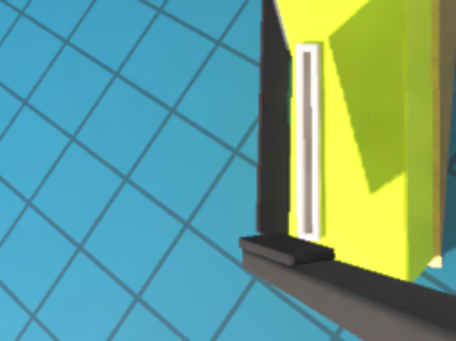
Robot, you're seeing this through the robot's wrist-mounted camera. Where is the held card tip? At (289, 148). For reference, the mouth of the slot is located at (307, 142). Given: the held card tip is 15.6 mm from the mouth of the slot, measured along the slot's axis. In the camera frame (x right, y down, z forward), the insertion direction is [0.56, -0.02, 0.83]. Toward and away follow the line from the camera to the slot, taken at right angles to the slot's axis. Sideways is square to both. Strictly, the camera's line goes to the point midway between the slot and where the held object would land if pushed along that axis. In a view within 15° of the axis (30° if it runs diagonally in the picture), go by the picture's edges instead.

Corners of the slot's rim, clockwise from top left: (302, 51), (310, 51), (312, 234), (303, 233)
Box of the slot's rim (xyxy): [302, 51, 312, 234]
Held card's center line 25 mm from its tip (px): (283, 136)
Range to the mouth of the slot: 27.2 cm
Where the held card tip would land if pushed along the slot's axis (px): (307, 142)

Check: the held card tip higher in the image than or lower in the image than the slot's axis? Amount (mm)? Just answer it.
0 mm

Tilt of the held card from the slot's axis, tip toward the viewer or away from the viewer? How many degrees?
20 degrees away

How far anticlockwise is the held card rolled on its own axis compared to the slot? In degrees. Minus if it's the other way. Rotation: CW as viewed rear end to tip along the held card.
2

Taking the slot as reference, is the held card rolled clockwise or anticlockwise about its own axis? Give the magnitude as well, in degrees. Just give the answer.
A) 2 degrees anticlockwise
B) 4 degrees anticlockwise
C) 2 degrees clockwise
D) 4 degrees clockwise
A

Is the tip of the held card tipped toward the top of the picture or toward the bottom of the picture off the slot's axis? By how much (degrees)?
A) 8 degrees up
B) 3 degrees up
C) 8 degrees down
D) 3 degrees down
C

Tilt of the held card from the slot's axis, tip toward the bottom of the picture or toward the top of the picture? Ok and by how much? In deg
8 degrees down
